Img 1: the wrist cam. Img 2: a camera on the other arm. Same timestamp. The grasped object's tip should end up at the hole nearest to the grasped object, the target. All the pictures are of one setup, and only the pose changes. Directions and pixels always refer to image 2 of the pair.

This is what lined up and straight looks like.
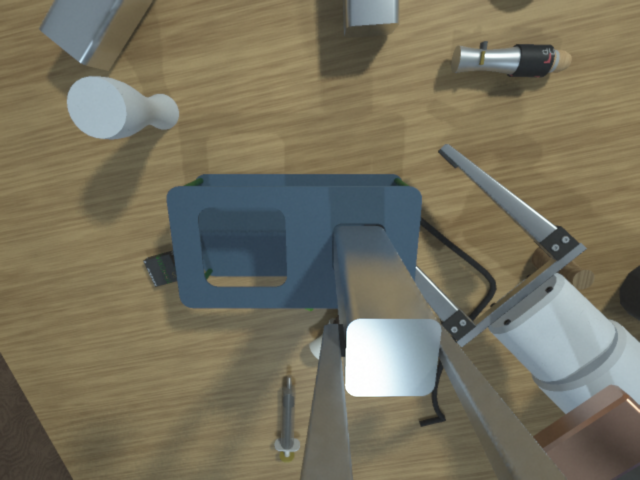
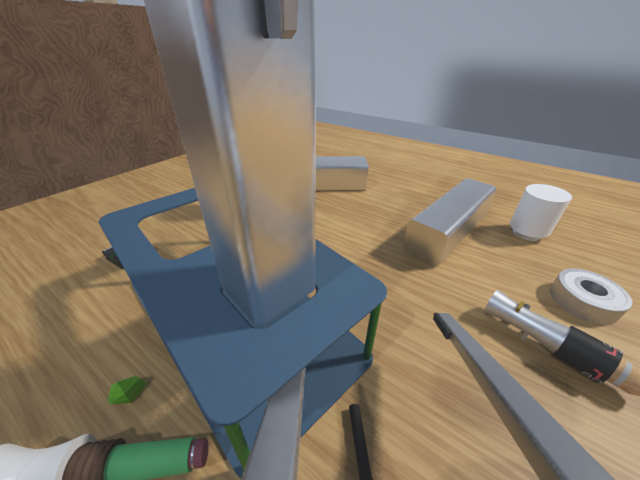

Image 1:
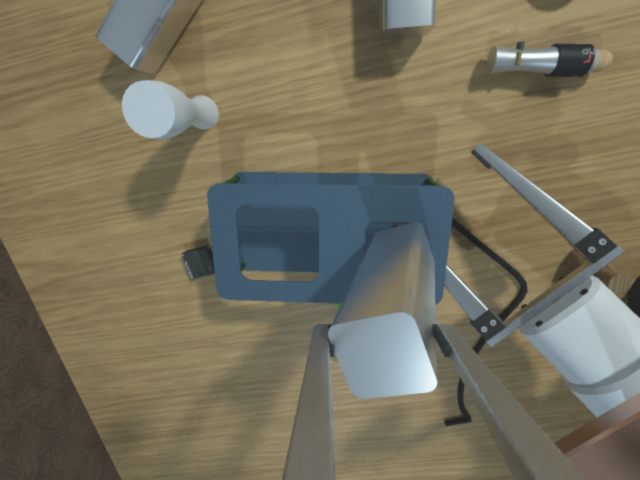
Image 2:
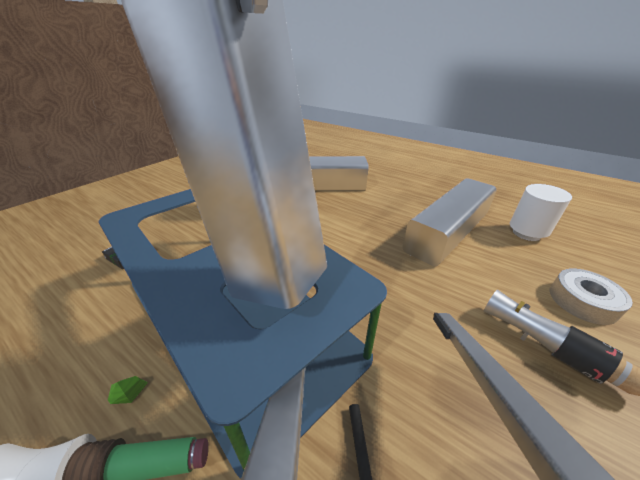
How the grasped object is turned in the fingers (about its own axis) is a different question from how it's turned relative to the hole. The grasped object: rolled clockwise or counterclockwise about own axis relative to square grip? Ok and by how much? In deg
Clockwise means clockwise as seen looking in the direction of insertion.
counterclockwise, 22°
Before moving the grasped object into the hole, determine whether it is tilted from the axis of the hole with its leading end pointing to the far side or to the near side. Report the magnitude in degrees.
near side, 11°
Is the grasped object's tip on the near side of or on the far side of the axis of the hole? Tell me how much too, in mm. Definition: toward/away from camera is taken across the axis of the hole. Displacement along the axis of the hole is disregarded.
near side, 6.1 mm
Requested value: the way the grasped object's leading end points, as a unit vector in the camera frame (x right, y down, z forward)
[0.15, 0.88, 0.45]

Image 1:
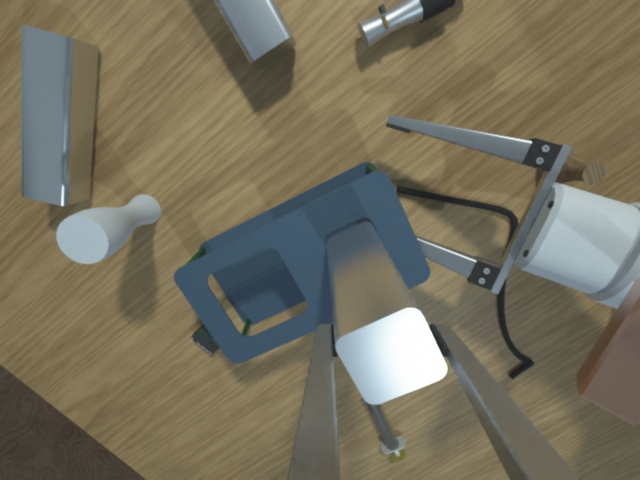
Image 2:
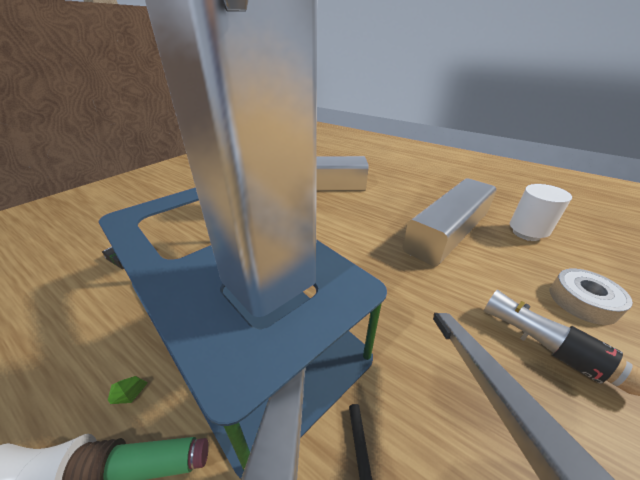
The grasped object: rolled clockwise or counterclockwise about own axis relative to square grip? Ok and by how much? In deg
counterclockwise, 27°
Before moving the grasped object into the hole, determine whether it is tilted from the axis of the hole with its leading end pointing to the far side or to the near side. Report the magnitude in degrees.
0°
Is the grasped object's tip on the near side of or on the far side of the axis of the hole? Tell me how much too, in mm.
near side, 0.1 mm
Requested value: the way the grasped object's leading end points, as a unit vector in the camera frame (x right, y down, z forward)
[-0.02, 0.81, 0.59]

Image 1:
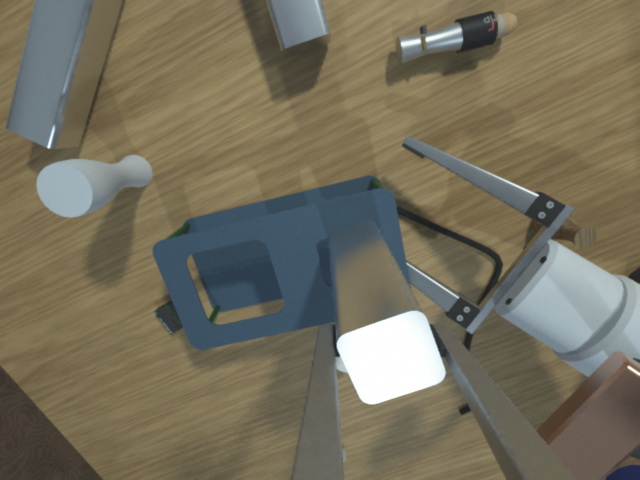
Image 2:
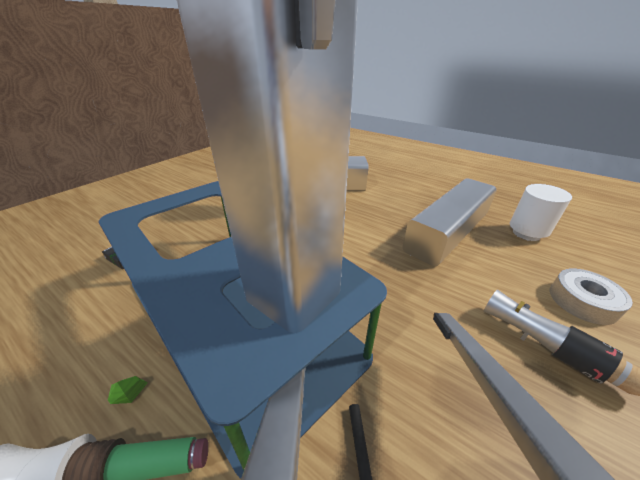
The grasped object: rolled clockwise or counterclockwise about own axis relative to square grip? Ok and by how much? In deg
counterclockwise, 22°
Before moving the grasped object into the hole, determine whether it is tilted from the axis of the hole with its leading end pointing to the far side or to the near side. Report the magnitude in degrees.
far side, 1°
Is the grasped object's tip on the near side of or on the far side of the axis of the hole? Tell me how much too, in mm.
near side, 5.5 mm
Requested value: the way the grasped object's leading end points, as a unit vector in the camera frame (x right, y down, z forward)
[0.00, 0.80, 0.60]

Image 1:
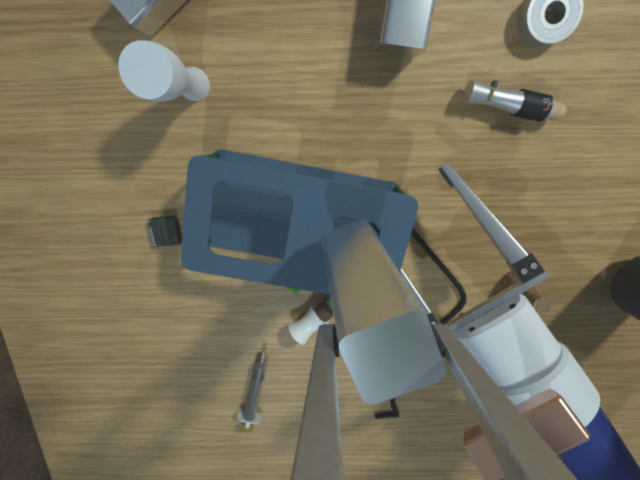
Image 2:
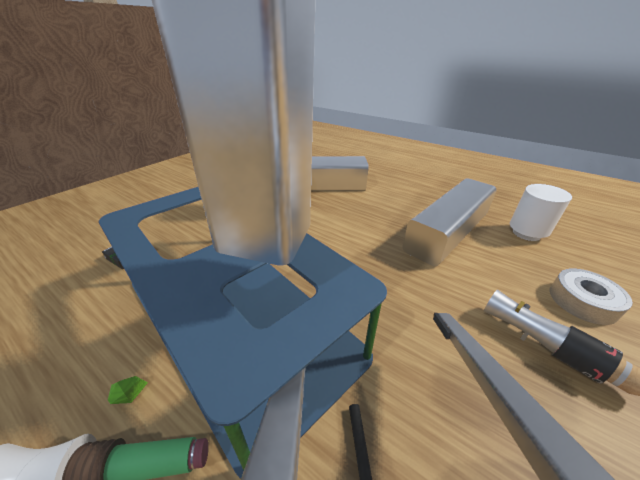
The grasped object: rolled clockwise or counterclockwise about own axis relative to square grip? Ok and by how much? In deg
counterclockwise, 22°
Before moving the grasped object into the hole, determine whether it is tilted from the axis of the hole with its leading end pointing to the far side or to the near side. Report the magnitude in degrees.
far side, 3°
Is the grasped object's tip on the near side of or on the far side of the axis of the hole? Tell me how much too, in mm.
far side, 7.1 mm
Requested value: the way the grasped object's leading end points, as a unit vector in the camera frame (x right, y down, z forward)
[-0.05, 0.78, 0.62]

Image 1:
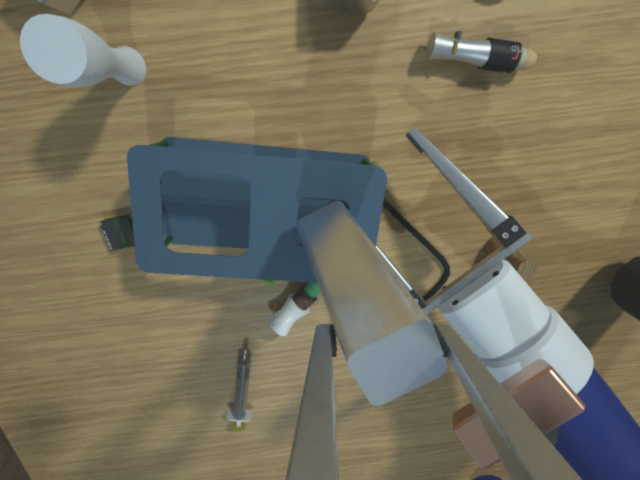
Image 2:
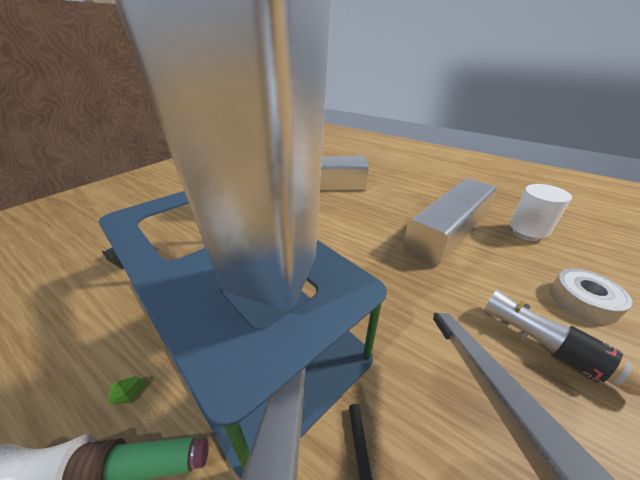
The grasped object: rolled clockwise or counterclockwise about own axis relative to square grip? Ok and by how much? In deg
counterclockwise, 24°
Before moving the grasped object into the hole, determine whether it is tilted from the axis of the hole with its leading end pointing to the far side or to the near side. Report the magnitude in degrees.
far side, 11°
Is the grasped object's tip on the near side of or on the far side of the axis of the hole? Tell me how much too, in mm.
near side, 2.4 mm
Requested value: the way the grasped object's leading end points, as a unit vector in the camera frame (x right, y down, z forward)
[-0.06, 0.68, 0.73]
